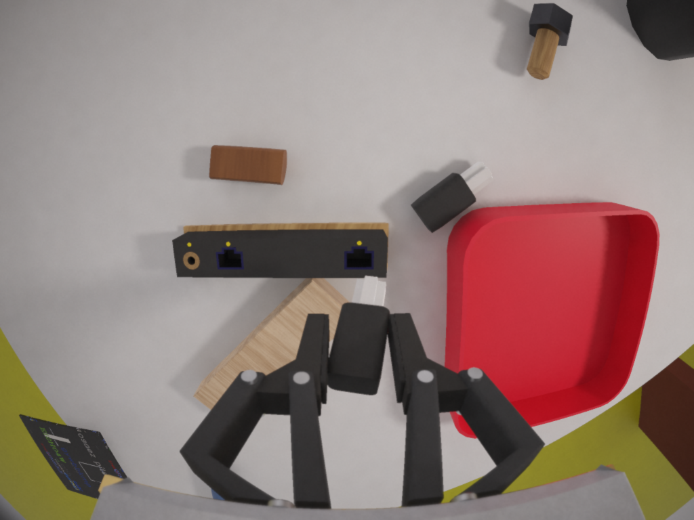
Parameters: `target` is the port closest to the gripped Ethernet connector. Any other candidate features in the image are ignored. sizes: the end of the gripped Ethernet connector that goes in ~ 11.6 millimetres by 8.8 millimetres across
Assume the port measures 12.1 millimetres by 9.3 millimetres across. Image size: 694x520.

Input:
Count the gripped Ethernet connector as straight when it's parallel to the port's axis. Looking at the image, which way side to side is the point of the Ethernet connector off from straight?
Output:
Right

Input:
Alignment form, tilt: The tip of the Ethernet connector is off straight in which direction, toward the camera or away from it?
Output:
The tip is off straight by 26° toward the camera.

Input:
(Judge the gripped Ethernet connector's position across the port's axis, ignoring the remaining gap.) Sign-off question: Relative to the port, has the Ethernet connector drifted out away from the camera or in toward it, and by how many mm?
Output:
Out away from the camera, 2.4 mm

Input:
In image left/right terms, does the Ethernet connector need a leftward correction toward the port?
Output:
Yes
